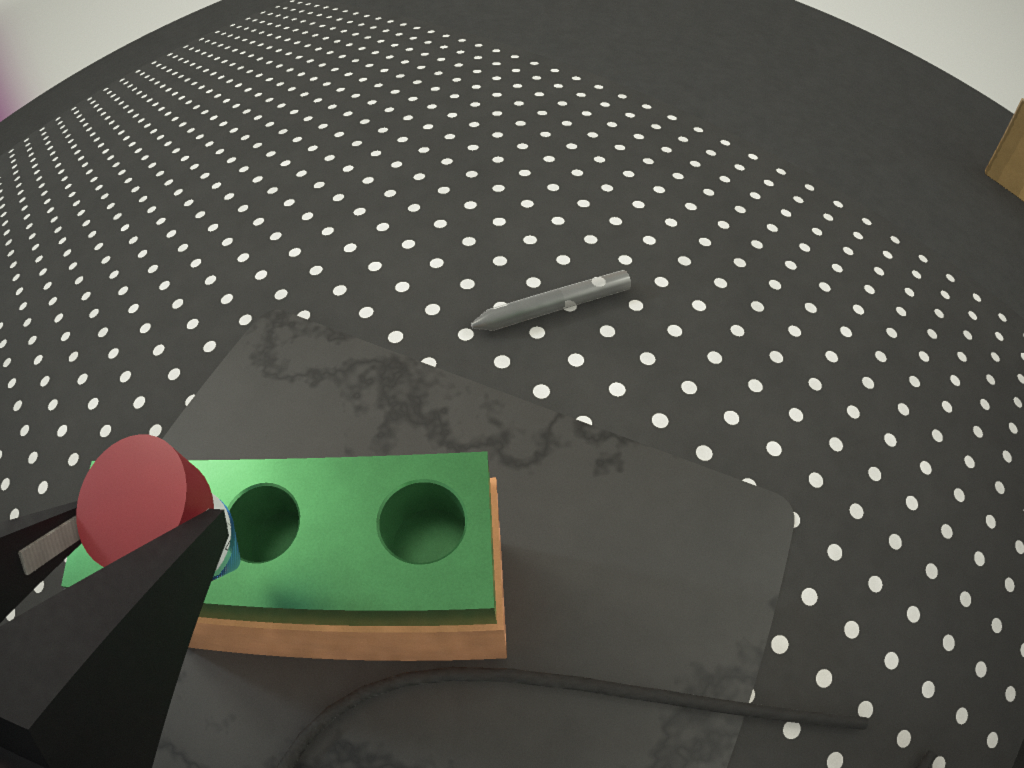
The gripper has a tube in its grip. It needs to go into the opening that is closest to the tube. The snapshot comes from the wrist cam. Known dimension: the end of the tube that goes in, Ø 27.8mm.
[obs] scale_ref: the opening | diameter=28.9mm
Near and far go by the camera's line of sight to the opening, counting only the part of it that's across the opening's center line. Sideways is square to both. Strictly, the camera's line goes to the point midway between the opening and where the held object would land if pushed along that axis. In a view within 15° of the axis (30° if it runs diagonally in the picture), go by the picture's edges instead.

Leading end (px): (230, 560)
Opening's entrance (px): (260, 522)
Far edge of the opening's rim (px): (234, 500)
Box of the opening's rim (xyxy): [224, 485, 297, 560]
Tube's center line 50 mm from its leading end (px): (142, 508)
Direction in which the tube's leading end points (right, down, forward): [0.00, 0.49, 0.87]
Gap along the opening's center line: 16 mm
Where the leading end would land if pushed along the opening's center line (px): (251, 575)
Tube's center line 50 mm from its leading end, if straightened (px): (145, 493)
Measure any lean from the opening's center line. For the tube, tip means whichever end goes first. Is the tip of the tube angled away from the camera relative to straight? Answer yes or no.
yes
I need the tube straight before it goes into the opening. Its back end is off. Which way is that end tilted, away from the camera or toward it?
Toward the camera.
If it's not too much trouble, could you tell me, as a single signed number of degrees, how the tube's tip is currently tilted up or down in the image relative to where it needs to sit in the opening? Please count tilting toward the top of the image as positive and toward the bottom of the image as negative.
+4°
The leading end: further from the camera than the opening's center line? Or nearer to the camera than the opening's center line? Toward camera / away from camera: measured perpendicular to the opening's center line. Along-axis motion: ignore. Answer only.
Nearer
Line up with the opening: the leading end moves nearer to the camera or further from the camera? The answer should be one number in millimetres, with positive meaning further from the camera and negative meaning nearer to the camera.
11
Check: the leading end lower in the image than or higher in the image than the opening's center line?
Lower
